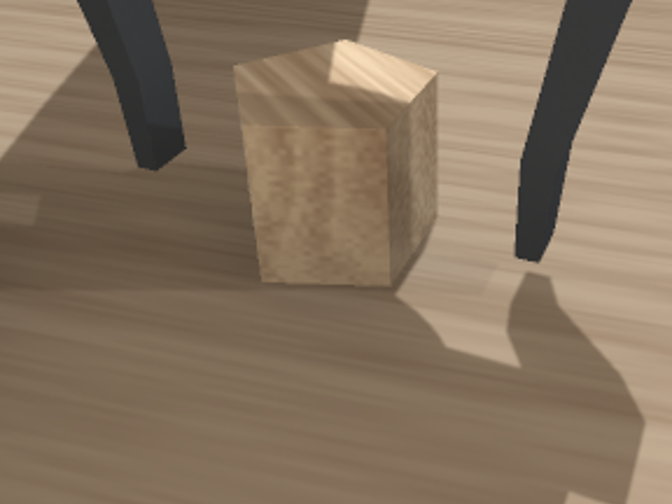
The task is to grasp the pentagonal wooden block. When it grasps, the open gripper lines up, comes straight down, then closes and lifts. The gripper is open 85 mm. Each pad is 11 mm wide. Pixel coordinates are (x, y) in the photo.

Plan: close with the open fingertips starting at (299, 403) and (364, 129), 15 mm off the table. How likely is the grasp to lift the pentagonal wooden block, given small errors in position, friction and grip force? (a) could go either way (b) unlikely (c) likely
a
